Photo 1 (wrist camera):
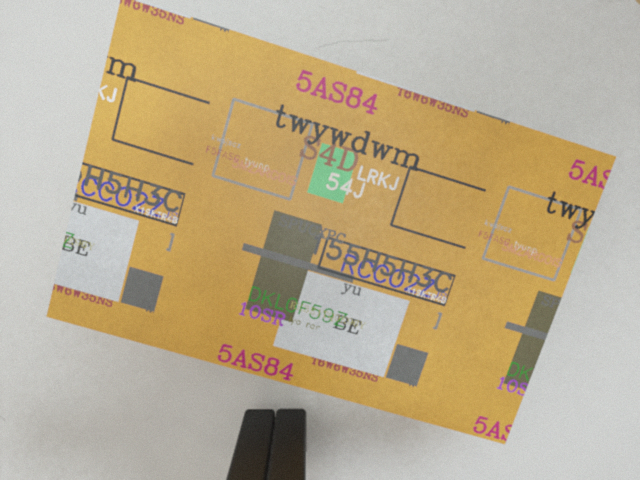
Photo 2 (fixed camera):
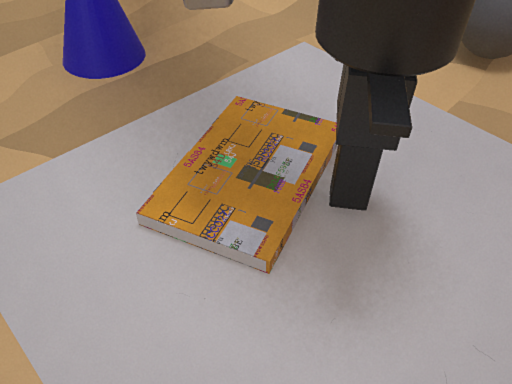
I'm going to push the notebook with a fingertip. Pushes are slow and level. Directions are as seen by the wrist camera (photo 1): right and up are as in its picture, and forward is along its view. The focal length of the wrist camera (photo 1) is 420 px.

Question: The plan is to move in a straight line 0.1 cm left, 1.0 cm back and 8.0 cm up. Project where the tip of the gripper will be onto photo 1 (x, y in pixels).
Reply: (269, 174)

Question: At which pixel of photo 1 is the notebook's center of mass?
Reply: (327, 234)

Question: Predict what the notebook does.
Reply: It slides, and turns clockwise by about 20° (seen from above).
